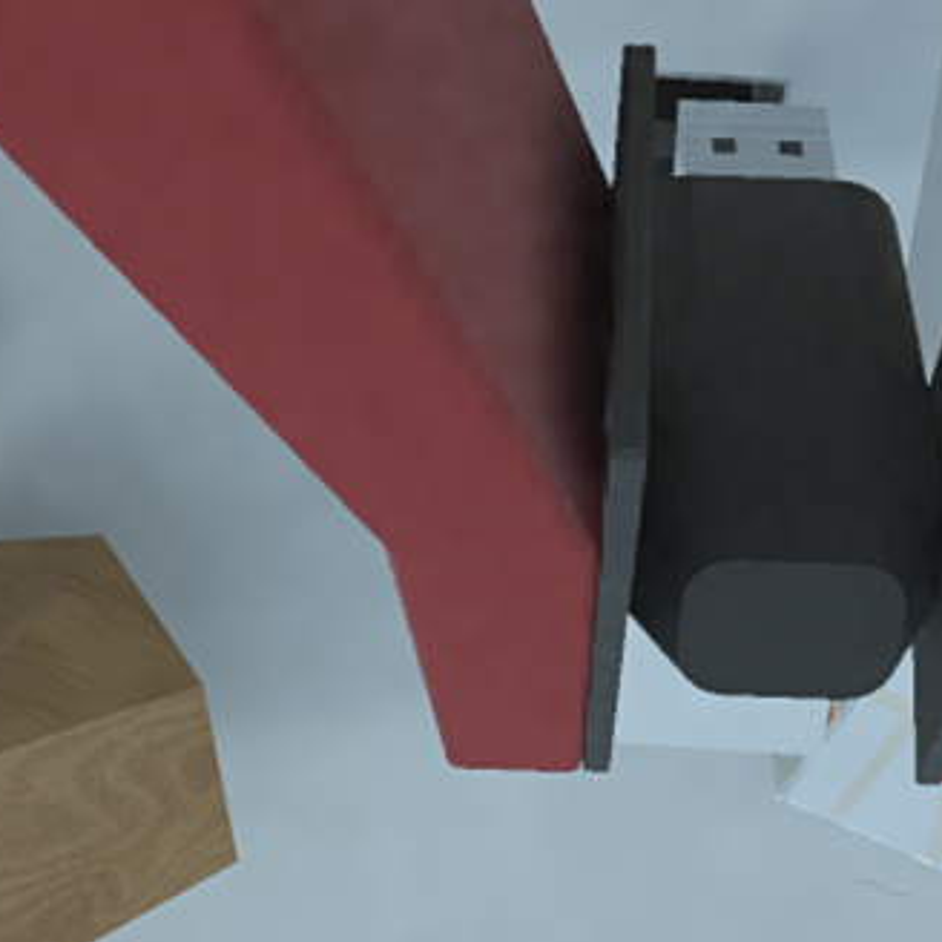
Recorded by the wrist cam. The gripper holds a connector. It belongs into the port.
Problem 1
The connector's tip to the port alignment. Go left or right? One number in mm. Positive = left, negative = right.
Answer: 3
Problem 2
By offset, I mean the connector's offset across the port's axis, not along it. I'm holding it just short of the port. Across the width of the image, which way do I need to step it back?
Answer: To the left.
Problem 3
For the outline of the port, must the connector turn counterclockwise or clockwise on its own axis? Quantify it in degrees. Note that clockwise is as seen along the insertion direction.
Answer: Clockwise, 2 degrees
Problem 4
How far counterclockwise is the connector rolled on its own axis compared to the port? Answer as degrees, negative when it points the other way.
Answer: 2
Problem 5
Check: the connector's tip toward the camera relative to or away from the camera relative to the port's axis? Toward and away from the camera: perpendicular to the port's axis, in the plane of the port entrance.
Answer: Toward
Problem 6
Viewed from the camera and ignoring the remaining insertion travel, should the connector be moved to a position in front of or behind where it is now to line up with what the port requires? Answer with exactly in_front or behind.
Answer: behind
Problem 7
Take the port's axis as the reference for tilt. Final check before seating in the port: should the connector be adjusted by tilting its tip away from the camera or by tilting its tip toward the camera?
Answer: It should be adjusted by tilting its tip 2° away from the camera.
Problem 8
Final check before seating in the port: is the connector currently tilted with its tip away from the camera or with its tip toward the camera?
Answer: It is tilted with its tip 2° toward the camera.
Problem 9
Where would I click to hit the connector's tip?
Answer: (746, 163)
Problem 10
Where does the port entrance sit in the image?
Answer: (699, 147)
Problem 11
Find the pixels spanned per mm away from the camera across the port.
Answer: 16.6
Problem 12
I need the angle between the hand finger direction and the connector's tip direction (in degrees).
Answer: 62 degrees
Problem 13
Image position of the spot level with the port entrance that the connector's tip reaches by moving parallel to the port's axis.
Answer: (742, 129)
